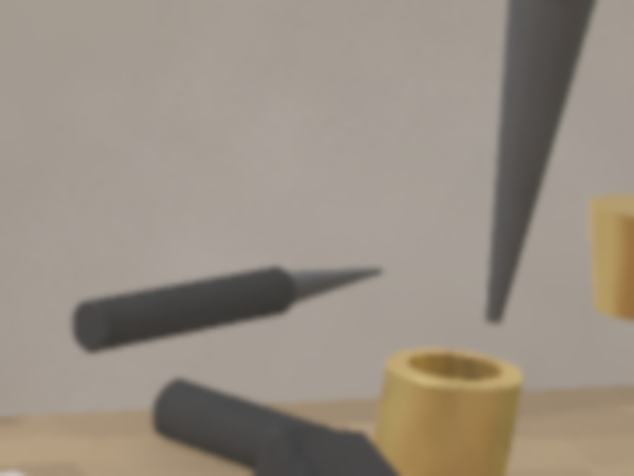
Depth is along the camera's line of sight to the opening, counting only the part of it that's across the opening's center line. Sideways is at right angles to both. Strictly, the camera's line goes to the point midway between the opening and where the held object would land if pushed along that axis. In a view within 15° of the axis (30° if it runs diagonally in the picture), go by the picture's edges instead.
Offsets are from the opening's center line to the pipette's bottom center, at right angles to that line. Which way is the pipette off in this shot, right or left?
It's off to the right.
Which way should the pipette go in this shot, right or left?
It should go left.
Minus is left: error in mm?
4 mm
